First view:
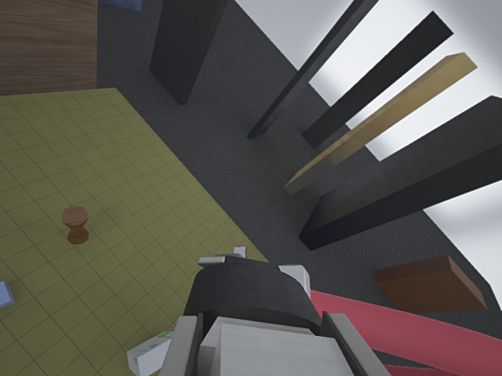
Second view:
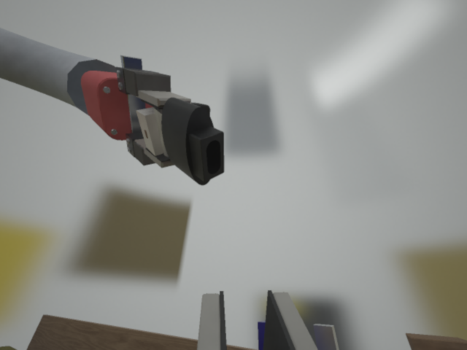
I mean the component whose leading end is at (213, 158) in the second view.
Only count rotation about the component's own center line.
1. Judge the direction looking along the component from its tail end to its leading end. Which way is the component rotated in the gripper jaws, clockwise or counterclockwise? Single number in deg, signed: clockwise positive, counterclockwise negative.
10
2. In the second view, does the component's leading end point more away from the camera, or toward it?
Toward
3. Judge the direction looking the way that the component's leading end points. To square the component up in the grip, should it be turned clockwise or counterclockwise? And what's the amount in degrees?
10° counterclockwise
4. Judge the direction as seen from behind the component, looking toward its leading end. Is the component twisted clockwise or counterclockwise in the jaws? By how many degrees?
10° clockwise
